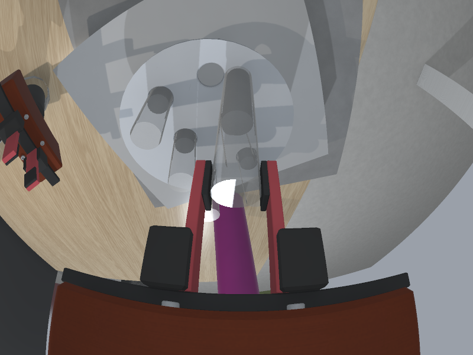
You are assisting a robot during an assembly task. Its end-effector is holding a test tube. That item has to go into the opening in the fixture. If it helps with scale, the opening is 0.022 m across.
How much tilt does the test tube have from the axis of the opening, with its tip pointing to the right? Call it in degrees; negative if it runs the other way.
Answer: +9
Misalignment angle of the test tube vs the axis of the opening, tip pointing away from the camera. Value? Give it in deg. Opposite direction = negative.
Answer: -5
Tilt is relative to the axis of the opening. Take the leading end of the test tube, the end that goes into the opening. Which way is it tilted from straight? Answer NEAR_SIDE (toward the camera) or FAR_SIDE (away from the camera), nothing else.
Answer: NEAR_SIDE
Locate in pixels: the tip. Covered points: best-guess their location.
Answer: (238, 77)
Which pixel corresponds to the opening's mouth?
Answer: (210, 75)
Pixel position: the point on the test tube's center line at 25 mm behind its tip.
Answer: (237, 93)
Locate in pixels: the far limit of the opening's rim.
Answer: (214, 87)
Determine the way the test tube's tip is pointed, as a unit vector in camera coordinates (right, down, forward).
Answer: [0.01, -0.79, 0.61]
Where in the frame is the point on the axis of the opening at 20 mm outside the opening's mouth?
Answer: (211, 83)
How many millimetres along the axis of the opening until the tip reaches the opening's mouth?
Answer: Hard to tell at this size: roughly 3 to 22 mm. A closer look would help.
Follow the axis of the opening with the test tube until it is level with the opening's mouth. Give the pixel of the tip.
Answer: (236, 73)
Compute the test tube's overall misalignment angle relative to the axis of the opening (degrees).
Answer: 11
